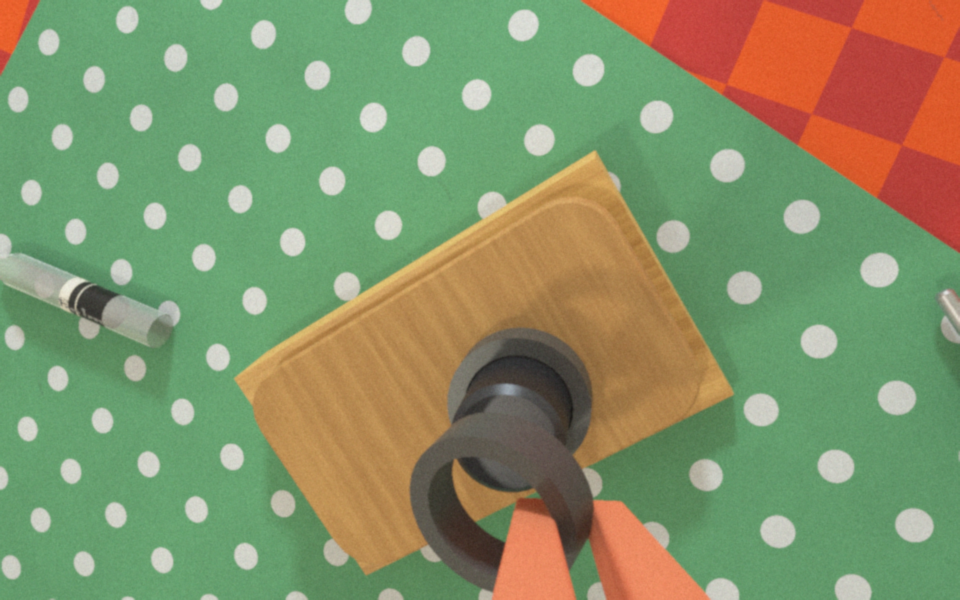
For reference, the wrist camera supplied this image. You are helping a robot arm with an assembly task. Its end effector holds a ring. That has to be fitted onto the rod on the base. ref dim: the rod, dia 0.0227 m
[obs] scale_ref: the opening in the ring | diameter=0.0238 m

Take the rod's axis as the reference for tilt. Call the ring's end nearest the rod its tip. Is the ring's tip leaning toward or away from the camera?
It's leaning toward the camera.

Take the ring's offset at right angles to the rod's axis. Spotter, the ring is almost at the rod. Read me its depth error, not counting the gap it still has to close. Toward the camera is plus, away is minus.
-3 mm

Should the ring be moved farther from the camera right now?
No

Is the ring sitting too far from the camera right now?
Yes

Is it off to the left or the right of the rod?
right

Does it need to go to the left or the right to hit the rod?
left

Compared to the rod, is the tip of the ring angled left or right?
Right.
